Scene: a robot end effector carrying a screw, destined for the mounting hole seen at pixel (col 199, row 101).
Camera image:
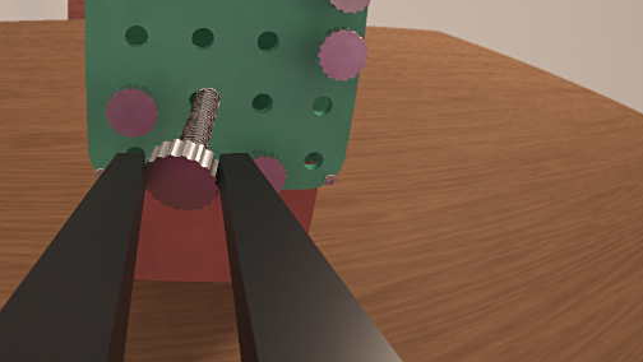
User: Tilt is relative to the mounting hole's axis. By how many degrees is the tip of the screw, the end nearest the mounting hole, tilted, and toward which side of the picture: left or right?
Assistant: 15° to the right
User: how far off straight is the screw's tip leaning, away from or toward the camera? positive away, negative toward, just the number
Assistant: -13°
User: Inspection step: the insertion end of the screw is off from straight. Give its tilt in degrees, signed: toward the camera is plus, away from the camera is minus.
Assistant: 13°
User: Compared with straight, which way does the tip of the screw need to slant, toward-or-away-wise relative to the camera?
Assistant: Away from the camera
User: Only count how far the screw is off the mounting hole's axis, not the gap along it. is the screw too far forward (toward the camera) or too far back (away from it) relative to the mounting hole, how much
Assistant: too far forward, 13 mm
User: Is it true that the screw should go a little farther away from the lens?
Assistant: Yes
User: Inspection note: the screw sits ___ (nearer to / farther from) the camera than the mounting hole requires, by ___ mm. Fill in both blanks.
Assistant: Nearer to, 13 mm
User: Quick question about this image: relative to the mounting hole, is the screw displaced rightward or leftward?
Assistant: It's displaced rightward.
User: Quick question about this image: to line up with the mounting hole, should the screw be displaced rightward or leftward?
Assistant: It should be displaced leftward.
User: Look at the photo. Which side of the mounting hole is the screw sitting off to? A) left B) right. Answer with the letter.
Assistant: B
